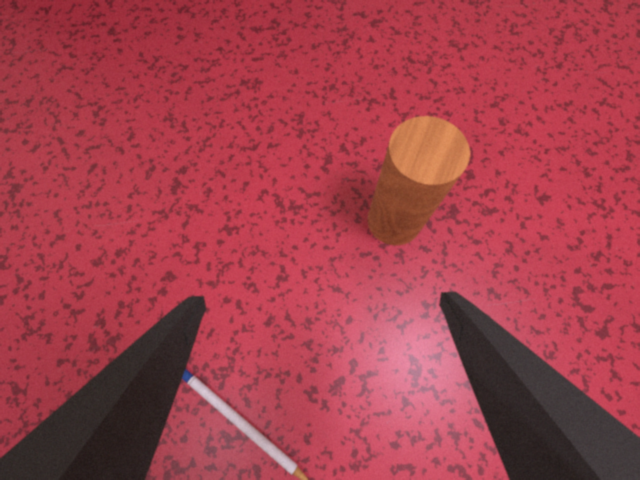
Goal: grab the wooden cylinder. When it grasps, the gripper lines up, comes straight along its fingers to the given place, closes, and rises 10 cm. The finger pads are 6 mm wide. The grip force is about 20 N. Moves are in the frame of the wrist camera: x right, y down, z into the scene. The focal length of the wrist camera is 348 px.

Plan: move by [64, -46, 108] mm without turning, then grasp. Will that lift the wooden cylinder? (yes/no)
no
